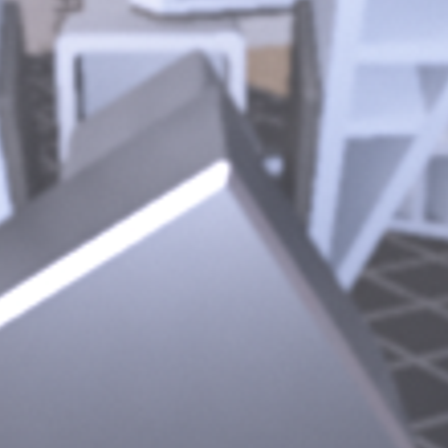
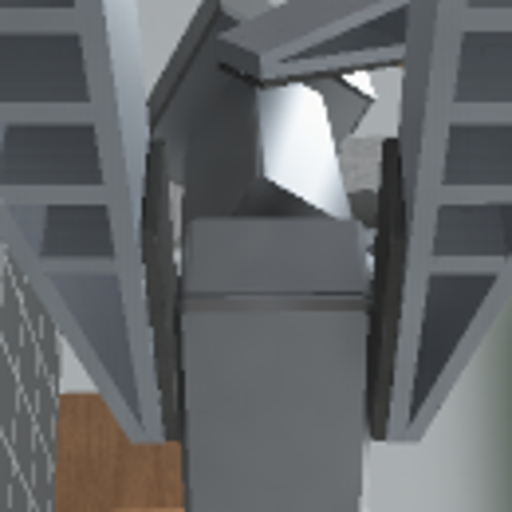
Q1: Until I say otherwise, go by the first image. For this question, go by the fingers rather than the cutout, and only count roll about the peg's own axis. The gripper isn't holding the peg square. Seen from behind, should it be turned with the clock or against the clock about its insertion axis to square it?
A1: It should be turned with the clock.
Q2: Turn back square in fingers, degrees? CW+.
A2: +32°
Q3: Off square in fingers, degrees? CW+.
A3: -32°
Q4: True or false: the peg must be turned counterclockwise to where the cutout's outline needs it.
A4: False
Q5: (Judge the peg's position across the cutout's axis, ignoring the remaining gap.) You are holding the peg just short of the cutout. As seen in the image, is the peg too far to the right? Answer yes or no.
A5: Yes
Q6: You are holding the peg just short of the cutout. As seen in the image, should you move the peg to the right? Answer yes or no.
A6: No
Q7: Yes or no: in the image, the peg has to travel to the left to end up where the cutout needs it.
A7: Yes
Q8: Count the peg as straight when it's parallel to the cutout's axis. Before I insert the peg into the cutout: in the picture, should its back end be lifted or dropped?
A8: Lifted
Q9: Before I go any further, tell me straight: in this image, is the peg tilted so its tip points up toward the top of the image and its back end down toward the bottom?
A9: Yes
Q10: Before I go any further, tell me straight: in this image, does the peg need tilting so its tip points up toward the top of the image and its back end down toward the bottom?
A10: No
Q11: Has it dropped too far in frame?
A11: Yes
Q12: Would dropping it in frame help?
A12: No
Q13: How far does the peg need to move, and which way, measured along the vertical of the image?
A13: 1.3 mm toward the top
